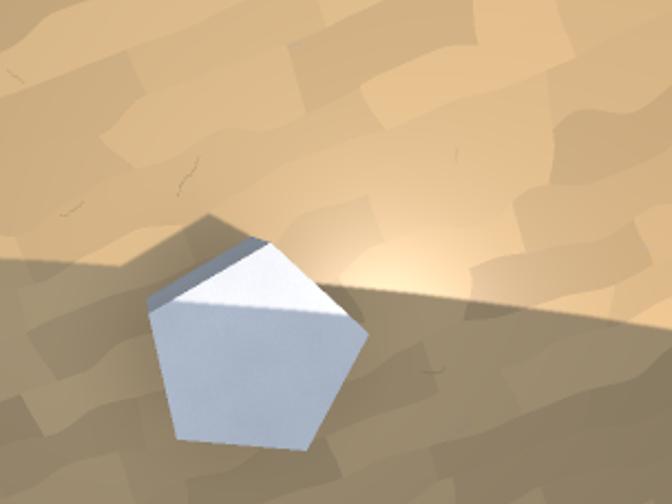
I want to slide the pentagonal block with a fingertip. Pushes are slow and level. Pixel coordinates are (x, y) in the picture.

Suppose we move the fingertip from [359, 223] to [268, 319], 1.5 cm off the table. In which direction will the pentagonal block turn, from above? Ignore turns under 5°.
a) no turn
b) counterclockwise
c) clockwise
a
